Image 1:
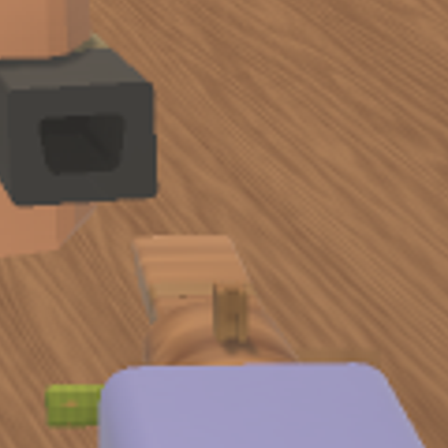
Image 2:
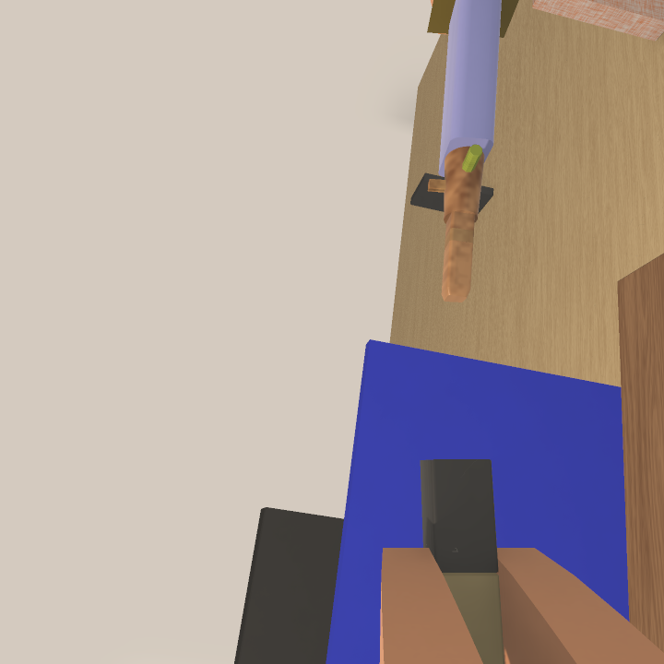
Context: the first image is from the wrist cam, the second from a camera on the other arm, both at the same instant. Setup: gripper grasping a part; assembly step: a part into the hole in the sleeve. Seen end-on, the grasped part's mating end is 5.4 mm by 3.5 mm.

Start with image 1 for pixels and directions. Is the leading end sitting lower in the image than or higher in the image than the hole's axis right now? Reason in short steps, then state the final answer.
Leading end at [179, 259], hole at [82, 144]
Gap along the axis ≈ 23.1 mm
Pushed straight in, it lands at [104, 169]
Its miss has a component of 25.1 px toward the bottom of the picture
Scale that way ≈ 15.14 px/mm
Offset = 25.1 / 15.14 = 1.7 mm
Answer: lower

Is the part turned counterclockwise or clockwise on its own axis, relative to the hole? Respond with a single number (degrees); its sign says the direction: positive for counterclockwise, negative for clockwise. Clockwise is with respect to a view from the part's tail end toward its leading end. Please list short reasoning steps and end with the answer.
Across its leading end, its midline runs from [141, 260] to [217, 258]
Matched to the hole, that would run from [141, 261] to [217, 257]
So it's rolled about 1° clockwise
Answer: -1

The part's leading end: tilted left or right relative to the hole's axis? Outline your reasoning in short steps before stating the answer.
Leading end at [179, 259]
20 mm back along its center line: [238, 412]
If it were straight, that would be at [271, 369]
The difference has a component of 31.3 px left
At about 21.27 px/mm, that's 31.3 / 21.27 = 1.5 mm
Its tail end leans asin(1.5 / 20) = 4° that way, so its leading end points right
Answer: right

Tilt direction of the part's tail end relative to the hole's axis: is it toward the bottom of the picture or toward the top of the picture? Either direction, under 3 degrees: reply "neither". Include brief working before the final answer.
Leading end at [179, 259]
20 mm back along its center line: [238, 412]
If it were straight, that would be at [271, 369]
The difference has a component of 42.7 px toward the bottom of the picture
At about 21.12 px/mm, that's 42.7 / 21.12 = 2.0 mm
Its tail end leans asin(2.0 / 20) = 6° that way, so its leading end points toward the top of the picture
Answer: down
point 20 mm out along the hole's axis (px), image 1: [142, 217]
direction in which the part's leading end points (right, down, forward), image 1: [0.01, -0.18, 0.98]
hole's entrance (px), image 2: [453, 460]
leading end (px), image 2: [455, 299]
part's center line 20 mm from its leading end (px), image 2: [463, 171]
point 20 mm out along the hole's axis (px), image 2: [446, 316]
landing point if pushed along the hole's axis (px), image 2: [464, 460]
